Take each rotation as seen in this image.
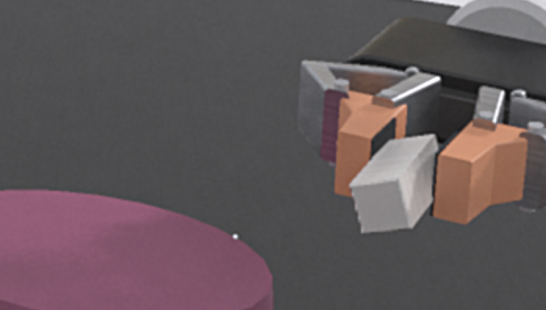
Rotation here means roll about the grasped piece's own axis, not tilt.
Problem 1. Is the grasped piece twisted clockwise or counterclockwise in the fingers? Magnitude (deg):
counterclockwise, 19°
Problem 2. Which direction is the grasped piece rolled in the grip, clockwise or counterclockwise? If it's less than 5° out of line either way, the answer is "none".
counterclockwise
